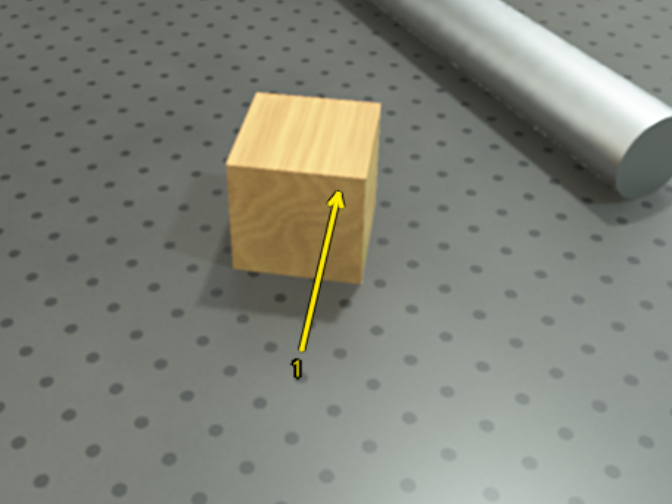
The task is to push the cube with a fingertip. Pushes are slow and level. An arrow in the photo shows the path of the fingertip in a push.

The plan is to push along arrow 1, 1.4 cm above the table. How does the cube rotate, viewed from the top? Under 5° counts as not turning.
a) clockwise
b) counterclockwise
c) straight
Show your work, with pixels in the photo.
The push goes from [301, 349] to [338, 193].
In the photo, it goes mostly up.
The center of mass is at [307, 185].
The push's line passes right of the center of mass.
Pushing up, right of the center of mass, turns it counterclockwise.
Answer: b
